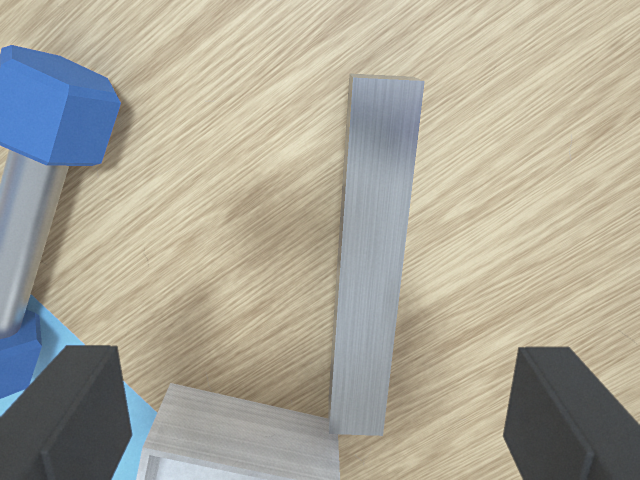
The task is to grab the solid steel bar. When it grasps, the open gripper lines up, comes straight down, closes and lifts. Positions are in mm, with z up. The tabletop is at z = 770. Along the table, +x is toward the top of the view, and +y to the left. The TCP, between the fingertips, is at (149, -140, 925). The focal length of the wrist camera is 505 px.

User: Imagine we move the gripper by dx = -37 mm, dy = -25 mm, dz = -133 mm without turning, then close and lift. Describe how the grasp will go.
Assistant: It's held firmly, and lifts cleanly.
